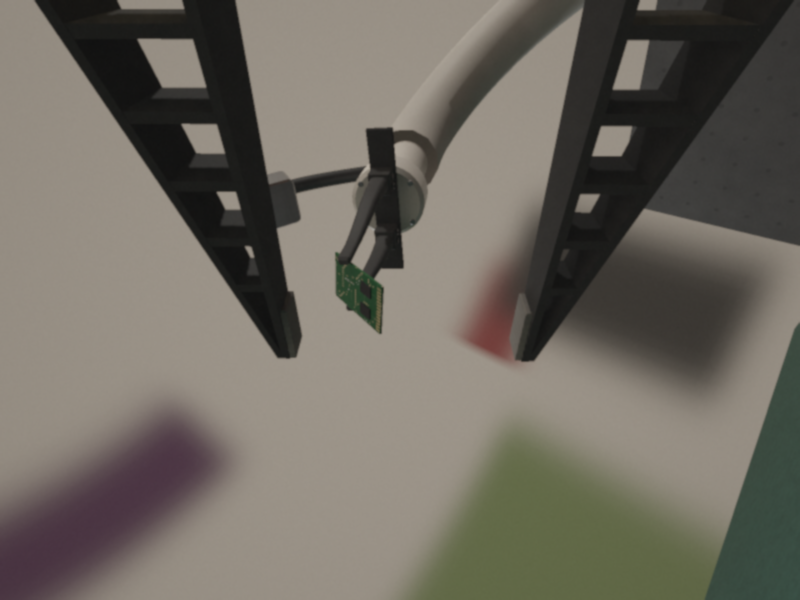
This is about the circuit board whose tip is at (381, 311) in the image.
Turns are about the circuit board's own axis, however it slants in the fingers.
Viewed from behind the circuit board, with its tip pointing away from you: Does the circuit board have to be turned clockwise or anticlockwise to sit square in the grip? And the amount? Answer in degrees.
9° clockwise

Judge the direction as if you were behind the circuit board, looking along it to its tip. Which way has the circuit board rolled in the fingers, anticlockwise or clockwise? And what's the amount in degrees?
9° anticlockwise

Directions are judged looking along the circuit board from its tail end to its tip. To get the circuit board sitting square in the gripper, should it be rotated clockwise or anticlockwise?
clockwise

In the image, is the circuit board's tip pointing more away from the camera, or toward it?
toward
